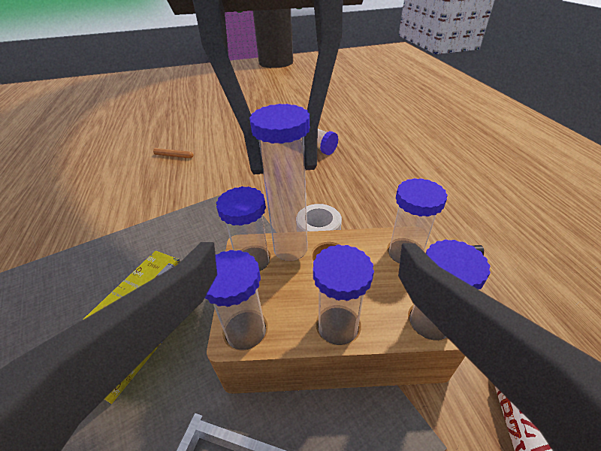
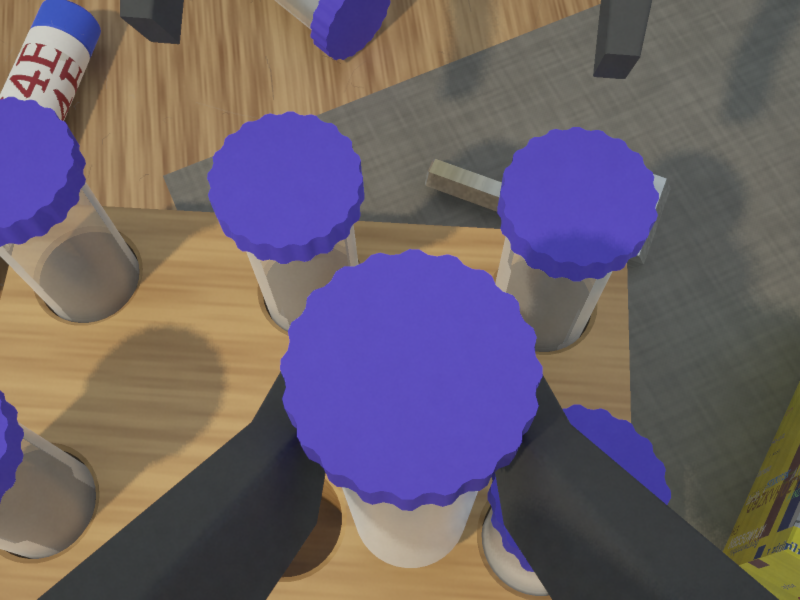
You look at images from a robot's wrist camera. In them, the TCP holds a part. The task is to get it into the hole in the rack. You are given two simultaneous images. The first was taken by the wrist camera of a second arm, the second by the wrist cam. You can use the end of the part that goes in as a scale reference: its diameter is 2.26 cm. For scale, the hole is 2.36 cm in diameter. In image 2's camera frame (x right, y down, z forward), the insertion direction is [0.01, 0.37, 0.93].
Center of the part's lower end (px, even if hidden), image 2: [410, 510]

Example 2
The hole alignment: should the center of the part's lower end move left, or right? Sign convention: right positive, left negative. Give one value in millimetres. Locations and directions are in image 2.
-26
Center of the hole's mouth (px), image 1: [329, 255]
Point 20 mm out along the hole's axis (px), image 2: [273, 502]
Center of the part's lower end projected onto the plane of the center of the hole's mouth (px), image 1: [291, 259]
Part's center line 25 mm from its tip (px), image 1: [288, 221]
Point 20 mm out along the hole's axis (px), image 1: [330, 234]

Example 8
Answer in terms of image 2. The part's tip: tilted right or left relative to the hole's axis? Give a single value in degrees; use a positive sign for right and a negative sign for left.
0
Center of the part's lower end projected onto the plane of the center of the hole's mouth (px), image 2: [410, 518]
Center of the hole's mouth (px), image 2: [286, 519]
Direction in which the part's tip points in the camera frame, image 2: [0.01, 0.37, 0.93]
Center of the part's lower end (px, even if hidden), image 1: [290, 249]
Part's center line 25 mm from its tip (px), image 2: [410, 486]
